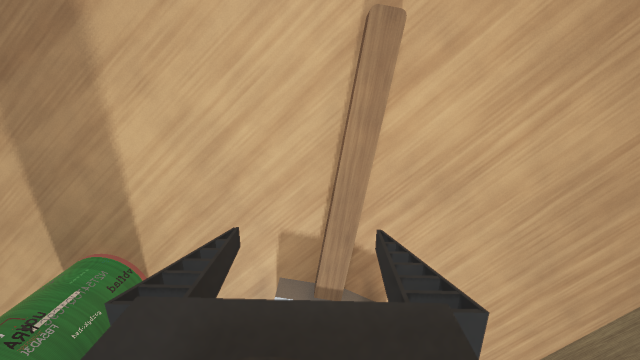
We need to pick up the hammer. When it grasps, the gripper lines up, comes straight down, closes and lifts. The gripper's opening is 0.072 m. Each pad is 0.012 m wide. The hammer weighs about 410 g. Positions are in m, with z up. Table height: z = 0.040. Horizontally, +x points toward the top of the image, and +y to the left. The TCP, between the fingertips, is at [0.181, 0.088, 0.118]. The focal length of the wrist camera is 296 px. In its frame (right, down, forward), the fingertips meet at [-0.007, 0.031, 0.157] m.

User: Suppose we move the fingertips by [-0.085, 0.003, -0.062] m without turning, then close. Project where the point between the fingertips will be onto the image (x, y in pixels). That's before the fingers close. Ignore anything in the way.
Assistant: [310, 292]

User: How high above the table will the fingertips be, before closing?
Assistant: 0.016 m

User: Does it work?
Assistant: Yes
